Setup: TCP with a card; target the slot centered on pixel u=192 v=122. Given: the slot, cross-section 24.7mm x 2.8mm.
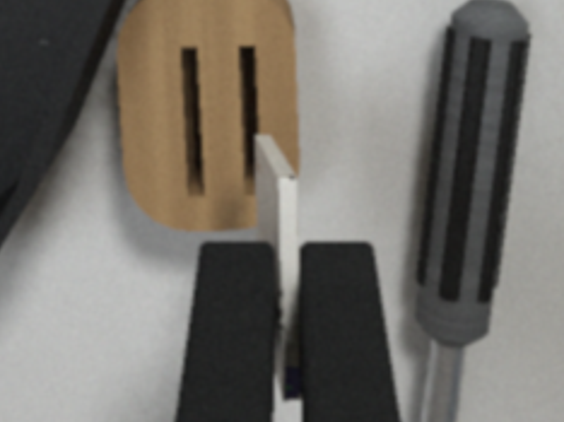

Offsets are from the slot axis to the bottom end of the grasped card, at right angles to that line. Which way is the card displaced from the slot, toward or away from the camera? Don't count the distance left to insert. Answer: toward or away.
away
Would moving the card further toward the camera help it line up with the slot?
Yes
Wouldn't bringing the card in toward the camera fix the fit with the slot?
Yes
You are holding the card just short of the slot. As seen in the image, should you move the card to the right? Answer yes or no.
No
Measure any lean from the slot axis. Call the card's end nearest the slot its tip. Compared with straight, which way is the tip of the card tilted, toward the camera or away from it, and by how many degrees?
Away from the camera, 12.0°
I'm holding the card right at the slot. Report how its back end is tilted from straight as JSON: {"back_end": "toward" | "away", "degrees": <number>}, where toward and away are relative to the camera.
{"back_end": "toward", "degrees": 12.0}
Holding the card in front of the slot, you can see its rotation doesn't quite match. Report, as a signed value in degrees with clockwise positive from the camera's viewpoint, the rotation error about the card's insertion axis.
+1.7 degrees
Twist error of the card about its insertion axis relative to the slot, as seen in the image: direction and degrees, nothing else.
clockwise 1.7°
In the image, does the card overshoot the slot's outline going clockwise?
Yes.
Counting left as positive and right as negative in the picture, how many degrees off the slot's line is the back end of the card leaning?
-4.7°
